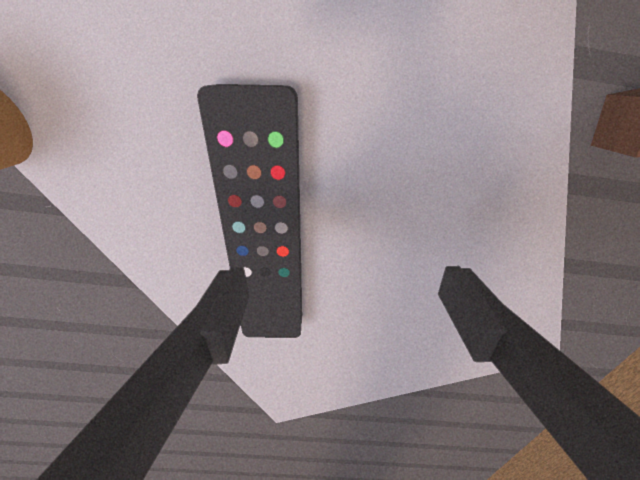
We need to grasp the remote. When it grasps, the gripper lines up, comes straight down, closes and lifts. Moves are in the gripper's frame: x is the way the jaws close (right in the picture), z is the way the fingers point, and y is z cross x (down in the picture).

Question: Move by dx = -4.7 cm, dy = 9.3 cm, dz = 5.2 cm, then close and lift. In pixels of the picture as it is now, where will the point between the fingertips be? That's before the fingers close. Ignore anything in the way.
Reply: (273, 331)

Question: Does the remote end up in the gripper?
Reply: Yes.
